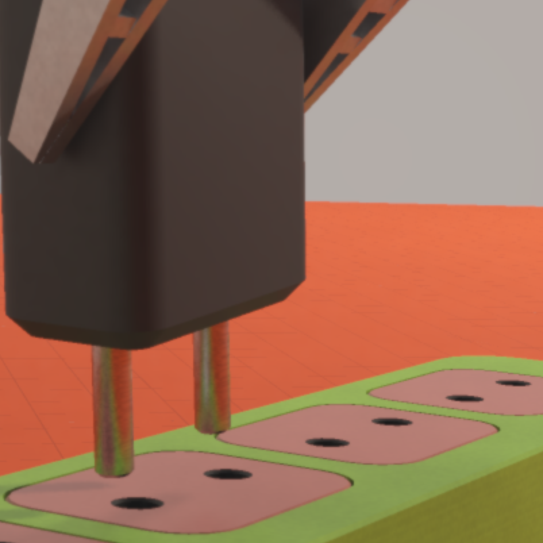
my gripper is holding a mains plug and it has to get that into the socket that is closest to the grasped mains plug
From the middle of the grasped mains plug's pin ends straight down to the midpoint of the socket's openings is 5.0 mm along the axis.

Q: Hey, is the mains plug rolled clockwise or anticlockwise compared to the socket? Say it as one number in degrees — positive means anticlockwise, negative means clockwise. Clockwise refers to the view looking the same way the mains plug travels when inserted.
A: -2
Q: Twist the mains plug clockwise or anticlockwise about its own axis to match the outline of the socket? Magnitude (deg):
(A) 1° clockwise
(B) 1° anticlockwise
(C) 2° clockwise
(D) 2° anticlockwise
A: D
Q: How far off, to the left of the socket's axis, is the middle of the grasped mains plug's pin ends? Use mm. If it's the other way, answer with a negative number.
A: +2
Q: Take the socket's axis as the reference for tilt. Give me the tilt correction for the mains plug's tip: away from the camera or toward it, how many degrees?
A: Toward the camera, 5°
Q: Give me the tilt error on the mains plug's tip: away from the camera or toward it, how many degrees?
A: Away from the camera, 5°
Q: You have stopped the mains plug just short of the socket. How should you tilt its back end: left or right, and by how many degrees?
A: Right, 3°
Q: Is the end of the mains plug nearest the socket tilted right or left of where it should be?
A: right
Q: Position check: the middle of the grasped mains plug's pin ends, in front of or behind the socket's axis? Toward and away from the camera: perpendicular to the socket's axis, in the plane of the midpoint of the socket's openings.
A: in front
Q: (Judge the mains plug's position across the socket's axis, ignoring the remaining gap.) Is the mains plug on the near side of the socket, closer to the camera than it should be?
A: Yes
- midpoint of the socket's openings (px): [184, 488]
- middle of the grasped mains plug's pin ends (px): [165, 451]
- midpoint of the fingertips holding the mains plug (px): [147, 149]
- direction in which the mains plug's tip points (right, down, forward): [0.01, 0.99, 0.14]
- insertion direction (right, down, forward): [-0.04, 1.00, 0.04]
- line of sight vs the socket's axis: 77°
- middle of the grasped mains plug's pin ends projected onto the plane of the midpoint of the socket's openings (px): [164, 494]
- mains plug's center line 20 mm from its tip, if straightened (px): [172, 278]
